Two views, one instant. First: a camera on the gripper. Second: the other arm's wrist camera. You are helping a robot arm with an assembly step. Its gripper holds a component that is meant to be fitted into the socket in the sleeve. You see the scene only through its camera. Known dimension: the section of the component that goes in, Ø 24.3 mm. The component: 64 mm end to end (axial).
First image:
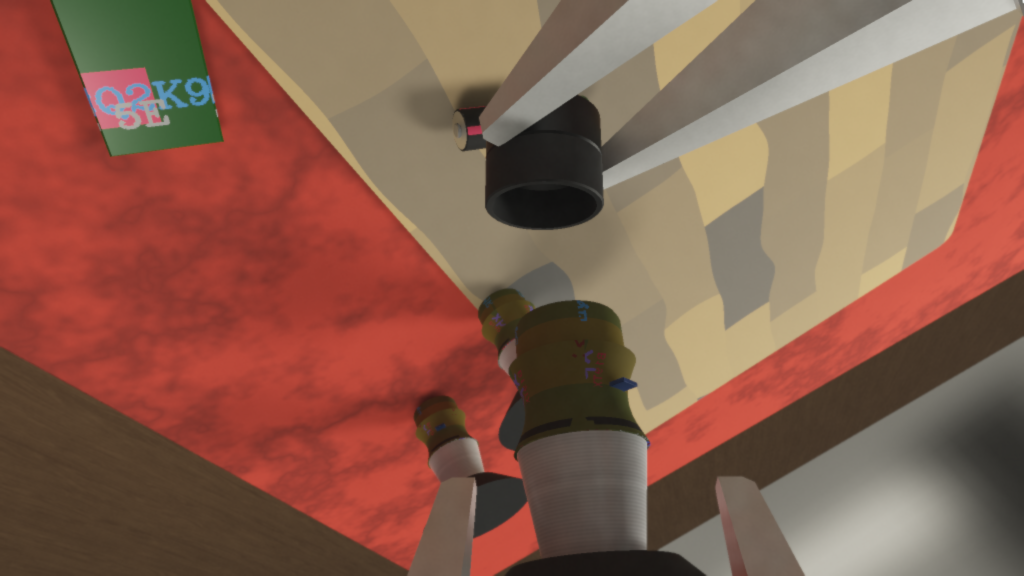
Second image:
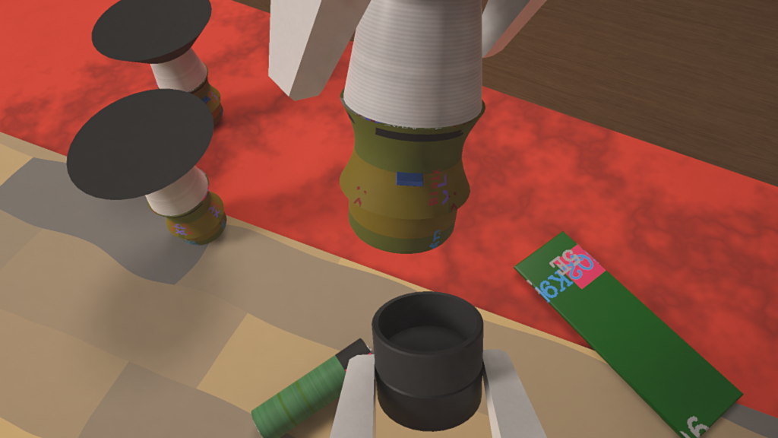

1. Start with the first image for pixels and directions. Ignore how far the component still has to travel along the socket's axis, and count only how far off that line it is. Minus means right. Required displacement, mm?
4.8 mm
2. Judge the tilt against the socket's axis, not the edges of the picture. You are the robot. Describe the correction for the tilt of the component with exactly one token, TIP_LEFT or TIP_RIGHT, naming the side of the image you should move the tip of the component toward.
TIP_RIGHT
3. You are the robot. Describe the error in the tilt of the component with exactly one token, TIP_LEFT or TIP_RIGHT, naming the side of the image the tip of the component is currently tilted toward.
TIP_LEFT
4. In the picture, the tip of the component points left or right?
left
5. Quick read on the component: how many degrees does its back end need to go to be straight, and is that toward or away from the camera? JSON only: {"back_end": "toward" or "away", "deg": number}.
{"back_end": "away", "deg": 13}
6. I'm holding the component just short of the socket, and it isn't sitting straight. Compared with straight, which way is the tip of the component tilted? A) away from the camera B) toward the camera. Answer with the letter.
A
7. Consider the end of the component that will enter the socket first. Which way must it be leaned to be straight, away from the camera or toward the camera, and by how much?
Toward the camera, 13°
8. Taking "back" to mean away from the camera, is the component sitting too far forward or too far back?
too far back
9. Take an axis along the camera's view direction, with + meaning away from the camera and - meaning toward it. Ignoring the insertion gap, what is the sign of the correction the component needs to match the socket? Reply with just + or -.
-
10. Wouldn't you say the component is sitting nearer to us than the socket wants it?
No
